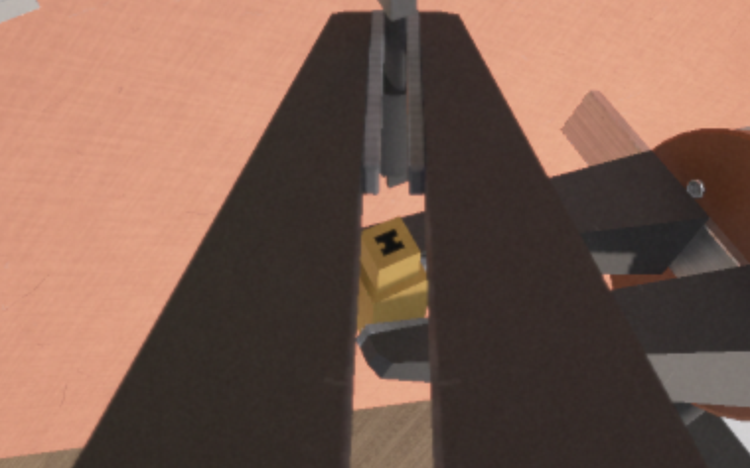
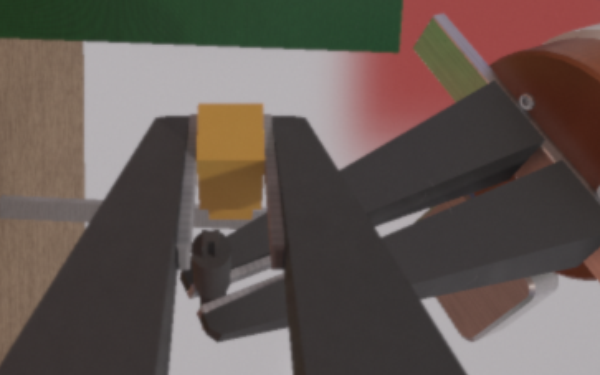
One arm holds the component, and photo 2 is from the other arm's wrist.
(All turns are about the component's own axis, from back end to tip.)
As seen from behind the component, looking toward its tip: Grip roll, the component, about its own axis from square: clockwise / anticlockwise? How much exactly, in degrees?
Anticlockwise, 25.2°
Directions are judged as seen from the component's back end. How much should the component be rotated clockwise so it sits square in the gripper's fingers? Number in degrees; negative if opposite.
25.2
